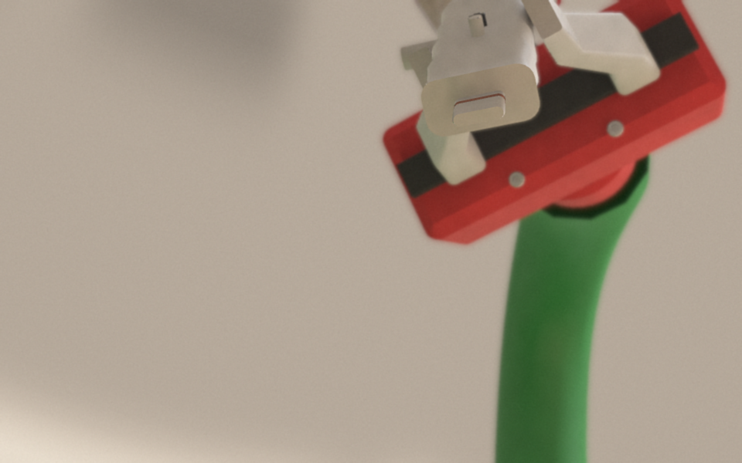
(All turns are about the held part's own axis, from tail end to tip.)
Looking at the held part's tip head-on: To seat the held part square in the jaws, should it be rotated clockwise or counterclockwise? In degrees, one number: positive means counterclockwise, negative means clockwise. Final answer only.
+16.5
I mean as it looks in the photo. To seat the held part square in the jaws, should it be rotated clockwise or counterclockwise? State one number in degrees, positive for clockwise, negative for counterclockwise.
-16.5
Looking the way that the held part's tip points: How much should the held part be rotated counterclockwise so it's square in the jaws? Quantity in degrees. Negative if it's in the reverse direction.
-16.5
